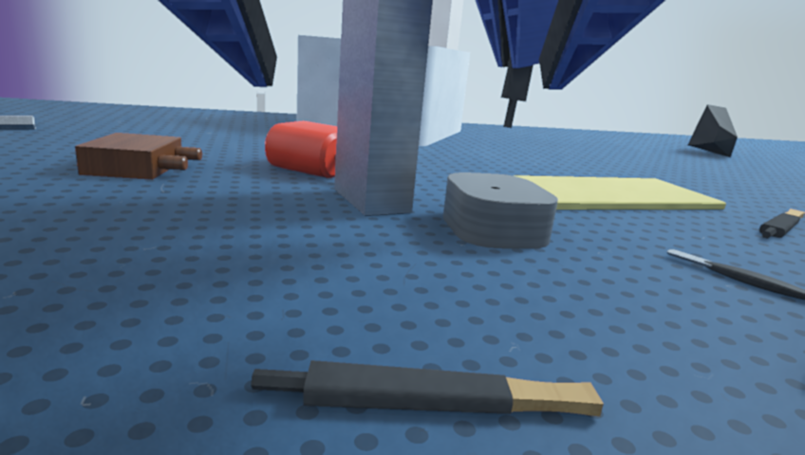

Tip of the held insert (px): (507, 127)
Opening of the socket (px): (495, 187)
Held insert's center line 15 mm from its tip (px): (516, 85)
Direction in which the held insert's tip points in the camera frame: [-0.16, 0.95, 0.27]
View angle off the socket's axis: 77°
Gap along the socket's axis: 22.5 mm
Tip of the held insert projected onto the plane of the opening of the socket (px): (498, 186)
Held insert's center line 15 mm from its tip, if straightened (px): (513, 85)

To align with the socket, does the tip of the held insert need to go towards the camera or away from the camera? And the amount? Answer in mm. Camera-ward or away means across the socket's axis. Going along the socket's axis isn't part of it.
Towards, 2.5 mm

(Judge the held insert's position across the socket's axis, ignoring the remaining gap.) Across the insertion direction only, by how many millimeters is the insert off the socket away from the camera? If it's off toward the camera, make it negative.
+2.5 mm

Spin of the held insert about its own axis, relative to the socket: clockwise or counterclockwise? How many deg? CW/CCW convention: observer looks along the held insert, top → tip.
Hard to tell from this view: somewhere between 21° clockwise and 25° counterclockwise. A closer look or another angle would help.

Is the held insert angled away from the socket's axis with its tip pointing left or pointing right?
Left

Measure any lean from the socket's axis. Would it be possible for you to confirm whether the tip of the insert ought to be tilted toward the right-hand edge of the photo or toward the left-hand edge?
It ought to be tilted toward the right-hand edge.
